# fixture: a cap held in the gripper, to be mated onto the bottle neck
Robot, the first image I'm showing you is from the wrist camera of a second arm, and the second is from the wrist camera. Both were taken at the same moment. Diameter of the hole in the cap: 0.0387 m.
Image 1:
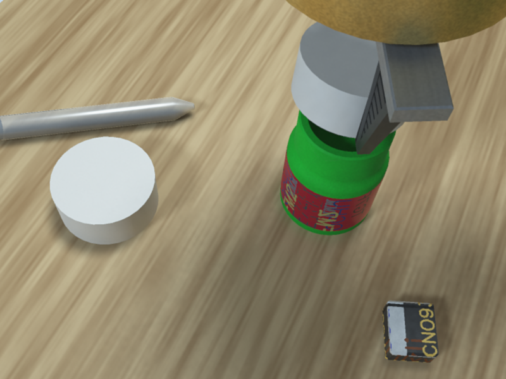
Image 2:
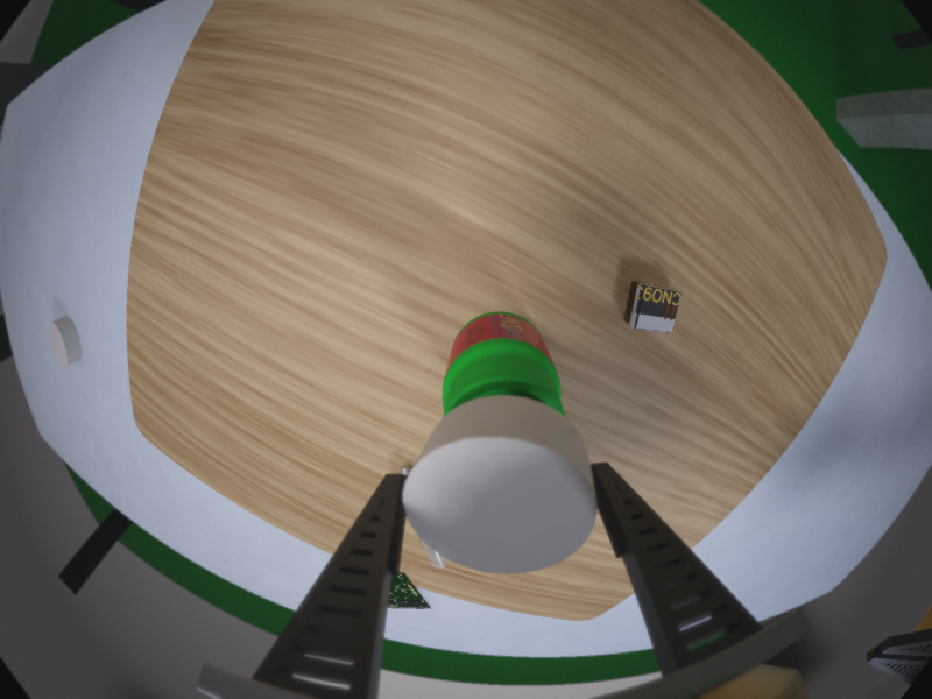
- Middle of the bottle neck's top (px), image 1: [347, 118]
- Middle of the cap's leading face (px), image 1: [350, 95]
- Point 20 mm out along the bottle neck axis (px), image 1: [358, 83]
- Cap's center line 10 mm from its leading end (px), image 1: [357, 73]
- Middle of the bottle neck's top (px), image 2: [504, 434]
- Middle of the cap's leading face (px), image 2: [505, 468]
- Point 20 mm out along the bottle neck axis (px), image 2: [507, 482]
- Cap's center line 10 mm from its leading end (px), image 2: [501, 493]
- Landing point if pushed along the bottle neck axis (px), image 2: [504, 438]
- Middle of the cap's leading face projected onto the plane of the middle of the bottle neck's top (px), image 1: [344, 118]
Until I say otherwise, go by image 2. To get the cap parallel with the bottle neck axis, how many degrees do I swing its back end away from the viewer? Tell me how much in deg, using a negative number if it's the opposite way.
4.7
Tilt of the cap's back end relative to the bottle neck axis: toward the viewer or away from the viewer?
Toward
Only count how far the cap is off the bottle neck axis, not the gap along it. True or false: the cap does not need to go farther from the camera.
True
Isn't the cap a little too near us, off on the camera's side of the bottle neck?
No
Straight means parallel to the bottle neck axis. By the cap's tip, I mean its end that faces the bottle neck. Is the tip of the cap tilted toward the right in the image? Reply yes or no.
yes
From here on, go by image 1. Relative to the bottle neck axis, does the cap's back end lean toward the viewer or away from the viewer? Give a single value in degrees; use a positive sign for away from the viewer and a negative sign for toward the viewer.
8.7
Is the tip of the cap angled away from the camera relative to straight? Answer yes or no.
no
